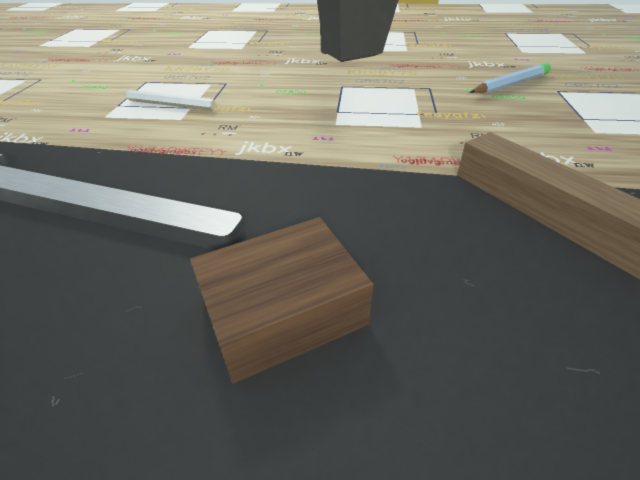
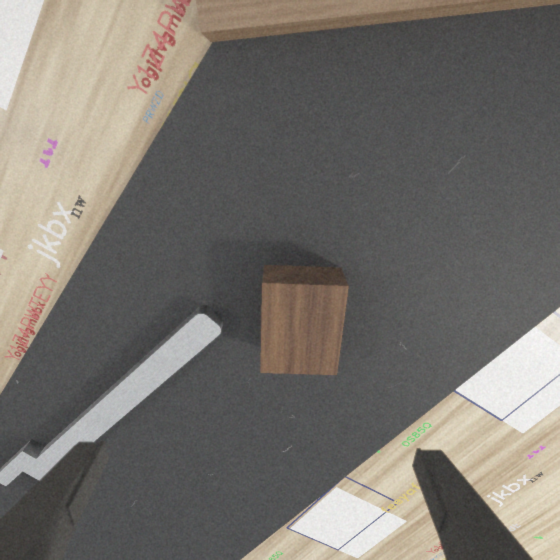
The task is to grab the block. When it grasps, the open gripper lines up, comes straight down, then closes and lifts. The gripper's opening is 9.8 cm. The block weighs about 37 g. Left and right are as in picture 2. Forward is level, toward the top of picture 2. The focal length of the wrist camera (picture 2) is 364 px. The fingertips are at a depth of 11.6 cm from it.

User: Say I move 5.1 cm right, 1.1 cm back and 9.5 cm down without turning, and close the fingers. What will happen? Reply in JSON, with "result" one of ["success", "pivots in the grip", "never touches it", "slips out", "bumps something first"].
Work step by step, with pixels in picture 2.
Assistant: Open fingertips: (273, 322) and (444, 327)
Their height above the table: 1.4 cm
Way in: a finger hits the block at (272, 338).
Answer: {"result": "bumps something first"}
